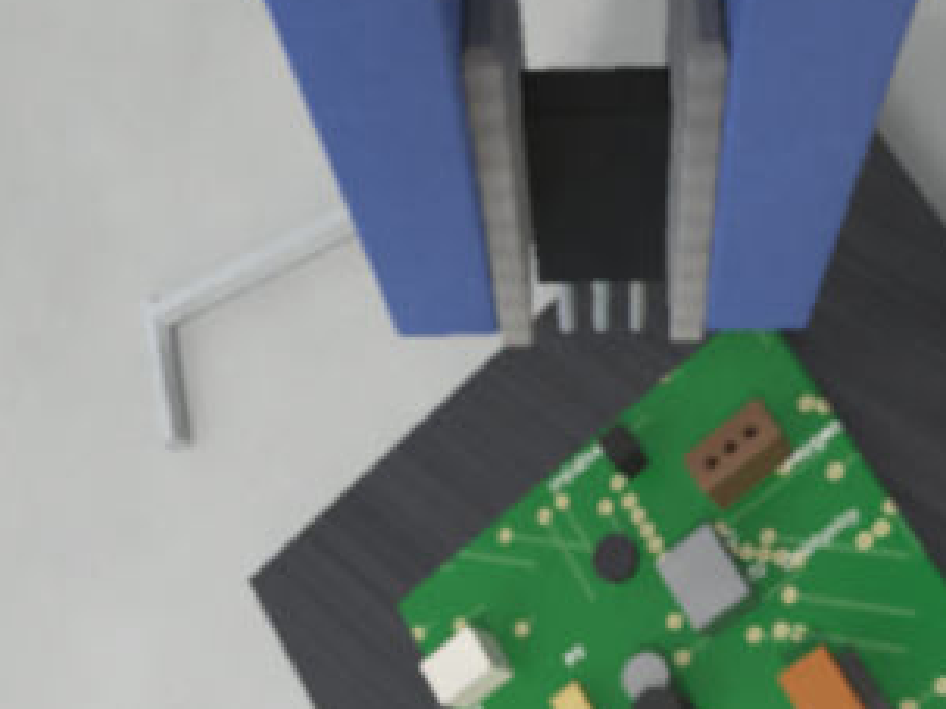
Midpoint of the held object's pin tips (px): [602, 325]
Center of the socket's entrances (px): [730, 446]
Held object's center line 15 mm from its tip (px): [597, 140]
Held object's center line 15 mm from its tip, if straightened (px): [501, 216]
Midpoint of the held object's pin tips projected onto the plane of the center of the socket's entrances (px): [755, 493]
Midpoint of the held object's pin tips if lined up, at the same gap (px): [567, 258]

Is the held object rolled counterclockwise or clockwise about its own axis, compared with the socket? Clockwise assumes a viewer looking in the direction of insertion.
Clockwise

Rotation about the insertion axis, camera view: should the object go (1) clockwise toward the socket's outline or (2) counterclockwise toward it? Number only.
2

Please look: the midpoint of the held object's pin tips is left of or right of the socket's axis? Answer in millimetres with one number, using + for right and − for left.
3

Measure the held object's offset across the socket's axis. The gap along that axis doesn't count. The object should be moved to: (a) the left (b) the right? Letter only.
a

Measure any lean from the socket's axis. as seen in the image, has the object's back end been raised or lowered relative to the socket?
it's been raised.

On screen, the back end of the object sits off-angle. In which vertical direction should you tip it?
Down

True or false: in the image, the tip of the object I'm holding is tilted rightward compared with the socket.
False

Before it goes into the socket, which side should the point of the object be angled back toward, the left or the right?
It should be angled back toward the right.

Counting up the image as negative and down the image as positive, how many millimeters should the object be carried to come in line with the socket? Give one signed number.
-5 mm
